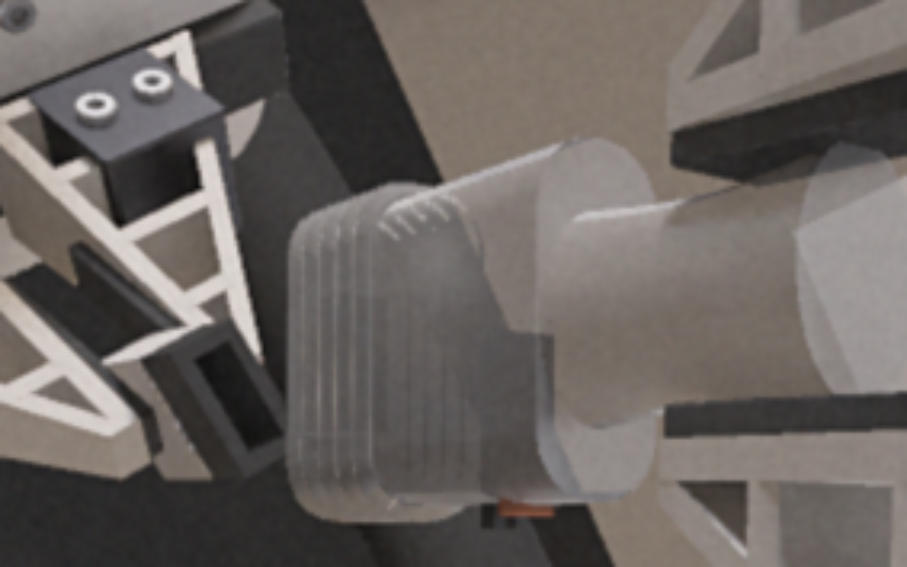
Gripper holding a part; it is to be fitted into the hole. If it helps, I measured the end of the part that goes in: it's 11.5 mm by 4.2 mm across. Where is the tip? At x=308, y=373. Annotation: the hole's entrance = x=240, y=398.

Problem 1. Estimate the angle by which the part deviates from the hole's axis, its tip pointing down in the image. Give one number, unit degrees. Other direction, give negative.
1

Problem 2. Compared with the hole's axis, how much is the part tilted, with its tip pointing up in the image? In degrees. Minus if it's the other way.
-1

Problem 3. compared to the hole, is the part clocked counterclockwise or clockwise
clockwise

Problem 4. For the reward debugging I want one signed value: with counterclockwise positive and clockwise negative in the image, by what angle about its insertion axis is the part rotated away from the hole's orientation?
-33°

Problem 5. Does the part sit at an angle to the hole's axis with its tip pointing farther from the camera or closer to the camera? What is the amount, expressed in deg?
0 degrees

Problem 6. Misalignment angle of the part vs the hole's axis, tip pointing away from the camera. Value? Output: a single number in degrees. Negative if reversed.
0

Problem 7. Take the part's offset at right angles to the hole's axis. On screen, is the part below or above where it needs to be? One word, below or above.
above

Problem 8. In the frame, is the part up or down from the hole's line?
It's up from the line in the frame.

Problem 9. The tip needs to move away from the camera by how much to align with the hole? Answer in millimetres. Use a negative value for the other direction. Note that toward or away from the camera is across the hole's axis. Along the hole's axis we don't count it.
3.7

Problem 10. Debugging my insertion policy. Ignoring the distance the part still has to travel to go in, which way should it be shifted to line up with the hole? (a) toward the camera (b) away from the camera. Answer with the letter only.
b

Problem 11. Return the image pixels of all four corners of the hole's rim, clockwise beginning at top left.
x=192, y=359, x=228, y=339, x=285, y=435, x=251, y=456

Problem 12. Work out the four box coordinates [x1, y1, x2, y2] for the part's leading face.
[287, 311, 329, 434]

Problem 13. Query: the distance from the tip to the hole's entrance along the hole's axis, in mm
25.5 mm

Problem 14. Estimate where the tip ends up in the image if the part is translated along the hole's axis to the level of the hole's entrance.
x=203, y=387
